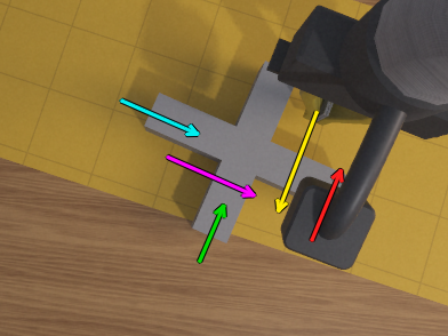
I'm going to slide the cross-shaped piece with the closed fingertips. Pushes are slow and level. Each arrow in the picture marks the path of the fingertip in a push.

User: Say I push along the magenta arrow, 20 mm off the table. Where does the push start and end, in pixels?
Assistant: From (167, 157) to (253, 195)

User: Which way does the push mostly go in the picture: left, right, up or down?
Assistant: right

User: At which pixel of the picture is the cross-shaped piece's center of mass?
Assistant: (243, 152)

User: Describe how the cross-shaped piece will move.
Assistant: It slides, and turns counterclockwise by about 25° (seen from above).
